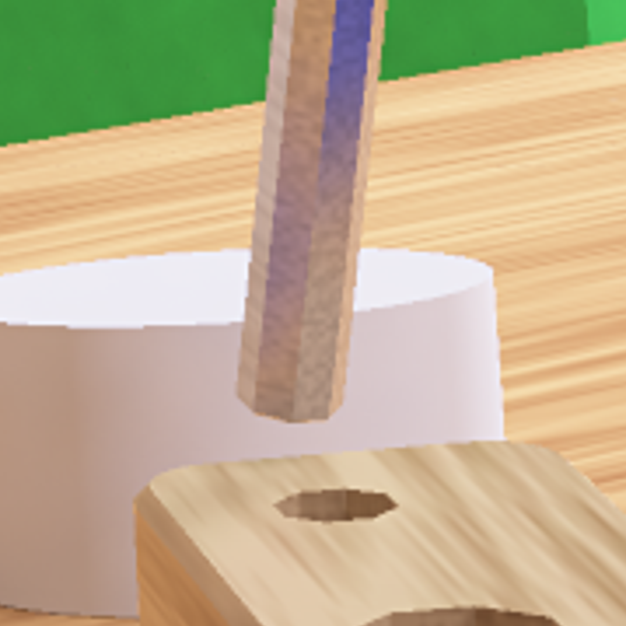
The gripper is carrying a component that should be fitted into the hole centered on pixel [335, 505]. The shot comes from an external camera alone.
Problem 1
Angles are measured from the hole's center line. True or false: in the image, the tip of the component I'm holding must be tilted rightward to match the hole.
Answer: True

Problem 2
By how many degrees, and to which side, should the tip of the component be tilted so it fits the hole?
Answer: 8° to the right

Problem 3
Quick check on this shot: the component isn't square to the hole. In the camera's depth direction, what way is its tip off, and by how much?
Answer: Away from the camera, 8°

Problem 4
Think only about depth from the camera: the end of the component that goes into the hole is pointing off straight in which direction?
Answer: Away from the camera

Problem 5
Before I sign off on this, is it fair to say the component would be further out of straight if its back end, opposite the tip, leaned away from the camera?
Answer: No

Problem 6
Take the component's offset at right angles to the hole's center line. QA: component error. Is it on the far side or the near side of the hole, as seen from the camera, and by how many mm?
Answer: Far side, 13 mm

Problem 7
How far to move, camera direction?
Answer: 13 mm toward the camera.

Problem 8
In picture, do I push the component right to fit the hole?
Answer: Yes

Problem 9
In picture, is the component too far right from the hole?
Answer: No

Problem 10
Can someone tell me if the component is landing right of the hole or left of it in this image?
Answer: It's landing left of it.
